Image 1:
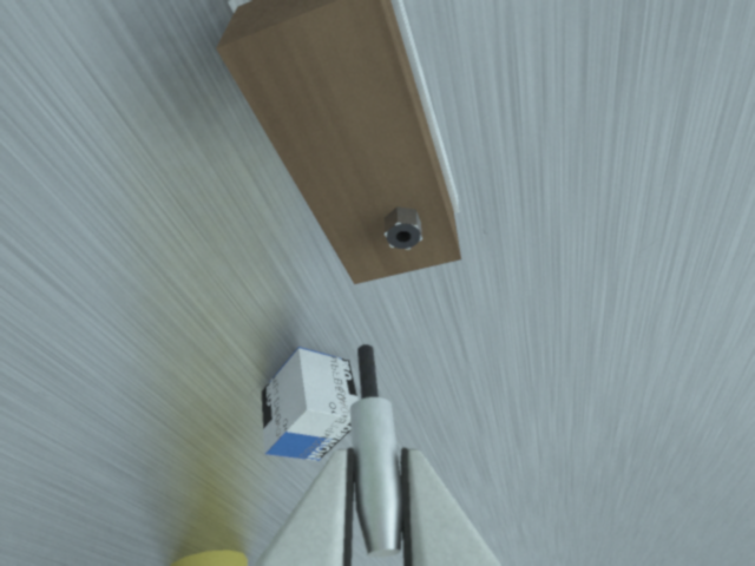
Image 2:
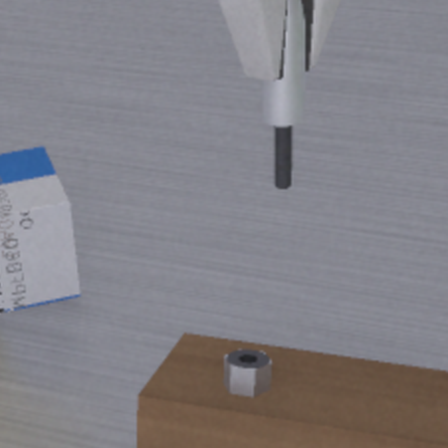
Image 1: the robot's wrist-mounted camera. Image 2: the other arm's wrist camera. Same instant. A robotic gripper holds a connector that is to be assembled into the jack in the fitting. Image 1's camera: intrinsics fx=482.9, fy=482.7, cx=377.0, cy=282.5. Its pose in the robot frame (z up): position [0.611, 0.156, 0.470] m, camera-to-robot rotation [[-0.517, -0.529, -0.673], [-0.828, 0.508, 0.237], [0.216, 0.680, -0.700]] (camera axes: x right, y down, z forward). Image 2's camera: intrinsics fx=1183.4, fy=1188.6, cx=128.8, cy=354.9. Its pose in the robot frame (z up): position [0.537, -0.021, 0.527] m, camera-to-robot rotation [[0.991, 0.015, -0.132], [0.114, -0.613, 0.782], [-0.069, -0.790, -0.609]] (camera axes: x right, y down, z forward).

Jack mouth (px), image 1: (403, 236)
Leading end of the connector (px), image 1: (365, 347)
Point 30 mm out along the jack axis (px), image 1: (408, 329)
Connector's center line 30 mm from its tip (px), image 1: (378, 492)
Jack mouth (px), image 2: (248, 359)
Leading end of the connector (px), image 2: (283, 187)
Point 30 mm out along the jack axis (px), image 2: (255, 221)
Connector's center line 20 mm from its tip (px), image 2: (283, 89)
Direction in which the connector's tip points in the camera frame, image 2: [0.06, 0.87, 0.48]
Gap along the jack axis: 34.7 mm
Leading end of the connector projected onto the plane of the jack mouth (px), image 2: (273, 344)
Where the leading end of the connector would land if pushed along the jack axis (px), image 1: (367, 236)

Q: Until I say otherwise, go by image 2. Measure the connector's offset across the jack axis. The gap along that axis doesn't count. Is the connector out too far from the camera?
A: Yes

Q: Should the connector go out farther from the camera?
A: No

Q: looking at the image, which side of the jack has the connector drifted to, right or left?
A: right

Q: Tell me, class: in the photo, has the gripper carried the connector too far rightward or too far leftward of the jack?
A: It has carried it too far rightward.

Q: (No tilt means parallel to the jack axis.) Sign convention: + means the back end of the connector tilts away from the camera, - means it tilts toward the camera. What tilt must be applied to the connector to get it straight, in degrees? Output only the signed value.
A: +4

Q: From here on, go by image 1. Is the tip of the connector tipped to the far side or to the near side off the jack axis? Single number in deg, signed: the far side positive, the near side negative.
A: -1
